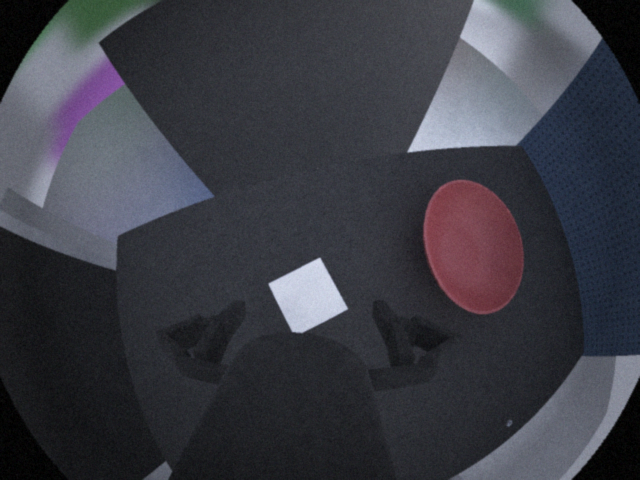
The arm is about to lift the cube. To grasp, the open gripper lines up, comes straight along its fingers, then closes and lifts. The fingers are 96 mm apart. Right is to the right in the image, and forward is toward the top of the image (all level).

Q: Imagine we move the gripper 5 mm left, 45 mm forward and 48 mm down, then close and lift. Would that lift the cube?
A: No.

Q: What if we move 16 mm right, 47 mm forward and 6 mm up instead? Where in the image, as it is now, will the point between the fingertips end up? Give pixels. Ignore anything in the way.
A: (330, 246)

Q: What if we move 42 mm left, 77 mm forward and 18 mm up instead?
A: (253, 204)

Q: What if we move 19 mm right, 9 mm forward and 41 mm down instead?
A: (331, 299)

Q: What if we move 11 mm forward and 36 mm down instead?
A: (310, 297)
